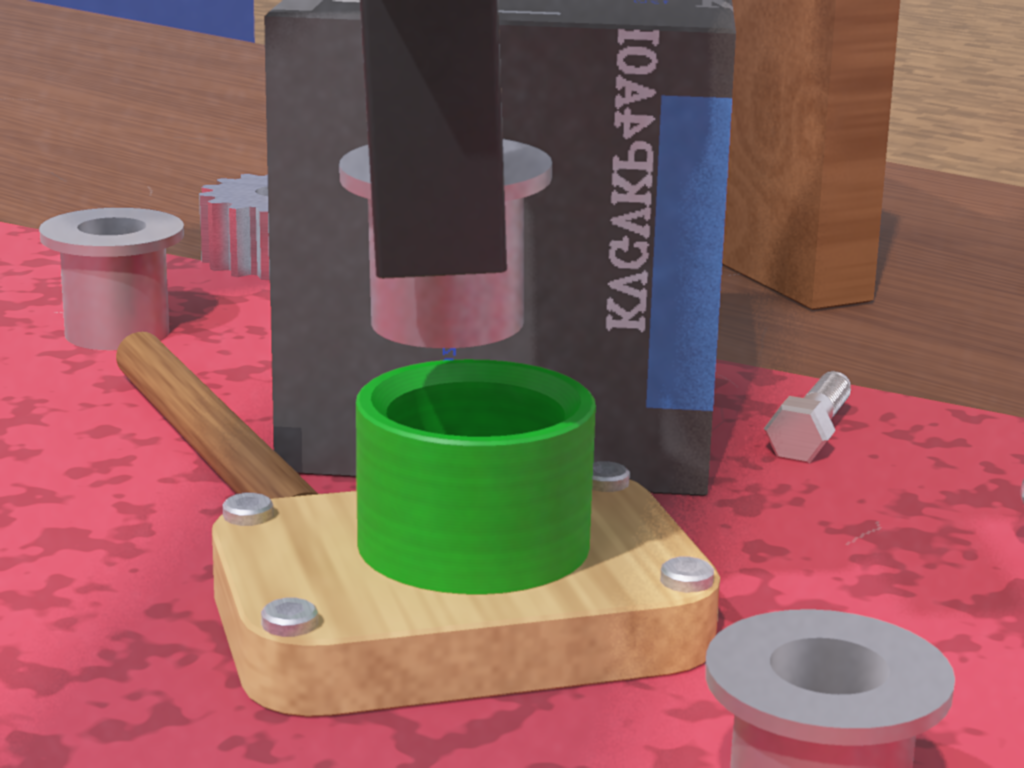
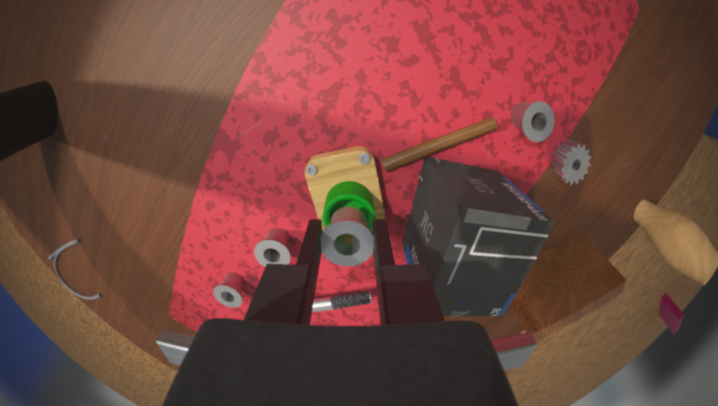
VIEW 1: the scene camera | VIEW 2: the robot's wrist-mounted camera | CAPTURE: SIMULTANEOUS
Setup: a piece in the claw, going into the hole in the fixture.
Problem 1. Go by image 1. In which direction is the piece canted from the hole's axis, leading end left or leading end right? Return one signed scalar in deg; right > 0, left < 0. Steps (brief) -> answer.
Leading end at [447, 321]
10 mm back along its center line: [446, 247]
If it were straight, that would be at [448, 246]
The difference has a component of 1.7 px left
At about 7.88 px/mm, that's 1.7 / 7.88 = 0.2 mm
Its rear end leans asin(0.2 / 10) = 1° that way, so its leading end points right
So: 1

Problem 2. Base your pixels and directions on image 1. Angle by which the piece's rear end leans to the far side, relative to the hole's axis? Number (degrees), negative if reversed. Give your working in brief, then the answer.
If it were straight, the piece would be seen about 72° from end-on
It's seen about 70° from end-on
Its rear end leans 72 - 70 = 2° to the near side, so its leading end points to the far side
So: -2

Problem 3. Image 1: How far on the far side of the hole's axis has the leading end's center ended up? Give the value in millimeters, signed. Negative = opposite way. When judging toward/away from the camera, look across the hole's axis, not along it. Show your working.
Image 1: leading end at [447, 321], hole at [476, 398]
Image 2: leading end at [348, 223], hole at [348, 219]
Let g be the gap along the axis, d the offset away from image 1's camera, and s the offset to the right in image 1
s ≈ -3.8 mm
In image 1 it looks 9.8 mm out along the axis: 0.94 g + 0.35 d = 9.8
In image 2 it looks 0.0 mm across the axis (right is positive): 1.0 d - 0.01 s = 0.0
Solving: g = 10.4 mm, d = 0.0 mm
So: 0.0
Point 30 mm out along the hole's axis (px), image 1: [479, 174]
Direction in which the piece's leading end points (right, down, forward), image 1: [0.00, 0.93, 0.37]
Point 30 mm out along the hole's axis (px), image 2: [347, 250]
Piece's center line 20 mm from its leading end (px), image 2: [347, 243]
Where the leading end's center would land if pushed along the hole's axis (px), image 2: [349, 213]
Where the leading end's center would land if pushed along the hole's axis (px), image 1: [446, 397]

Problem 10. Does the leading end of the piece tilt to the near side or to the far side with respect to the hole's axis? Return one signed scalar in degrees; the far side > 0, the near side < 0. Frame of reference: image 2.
1
